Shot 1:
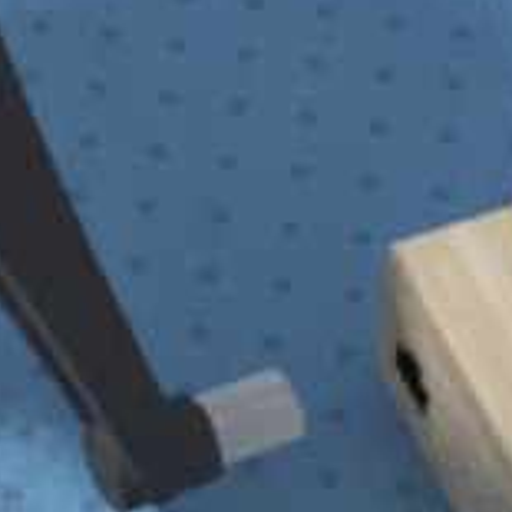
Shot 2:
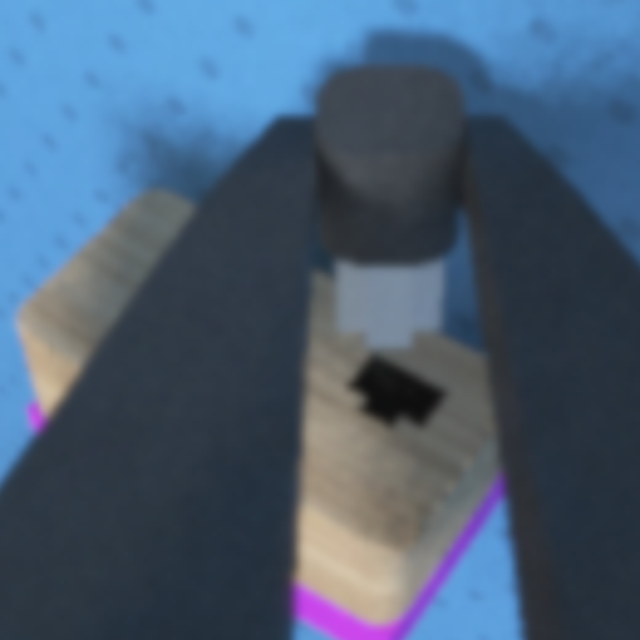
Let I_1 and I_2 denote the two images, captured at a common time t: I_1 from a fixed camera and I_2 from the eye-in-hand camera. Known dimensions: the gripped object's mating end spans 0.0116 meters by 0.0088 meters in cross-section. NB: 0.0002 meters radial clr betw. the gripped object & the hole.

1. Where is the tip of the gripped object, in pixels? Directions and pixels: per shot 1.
(287, 404)

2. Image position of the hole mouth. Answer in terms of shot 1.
(411, 379)

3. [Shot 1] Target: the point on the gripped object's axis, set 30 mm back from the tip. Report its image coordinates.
(116, 466)

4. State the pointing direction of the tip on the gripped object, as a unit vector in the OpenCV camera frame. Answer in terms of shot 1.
[0.91, -0.31, 0.29]

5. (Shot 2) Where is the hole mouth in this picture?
(397, 389)

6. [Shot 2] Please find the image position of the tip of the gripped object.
(388, 310)

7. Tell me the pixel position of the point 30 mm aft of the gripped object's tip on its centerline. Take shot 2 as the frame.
(390, 124)

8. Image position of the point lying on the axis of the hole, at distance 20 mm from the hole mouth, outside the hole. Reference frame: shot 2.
(405, 298)

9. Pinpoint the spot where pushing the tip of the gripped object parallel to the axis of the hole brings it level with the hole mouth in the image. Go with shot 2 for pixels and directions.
(380, 412)

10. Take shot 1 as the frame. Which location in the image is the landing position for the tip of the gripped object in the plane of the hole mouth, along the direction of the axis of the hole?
(414, 363)

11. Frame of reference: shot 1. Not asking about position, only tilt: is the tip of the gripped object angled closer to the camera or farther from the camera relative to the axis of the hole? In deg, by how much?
Farther, 1 degree

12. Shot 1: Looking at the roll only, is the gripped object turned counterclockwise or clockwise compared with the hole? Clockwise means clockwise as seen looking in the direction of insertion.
Counterclockwise

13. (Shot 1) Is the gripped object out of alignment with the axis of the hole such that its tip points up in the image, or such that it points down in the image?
Up

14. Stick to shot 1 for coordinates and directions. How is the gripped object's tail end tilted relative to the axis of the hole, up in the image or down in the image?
Down

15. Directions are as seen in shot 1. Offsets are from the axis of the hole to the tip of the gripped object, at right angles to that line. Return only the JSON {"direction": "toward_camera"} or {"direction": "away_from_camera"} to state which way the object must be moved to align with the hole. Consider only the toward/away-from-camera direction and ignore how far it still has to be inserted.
{"direction": "away_from_camera"}

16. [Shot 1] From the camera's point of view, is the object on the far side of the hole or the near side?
The near side
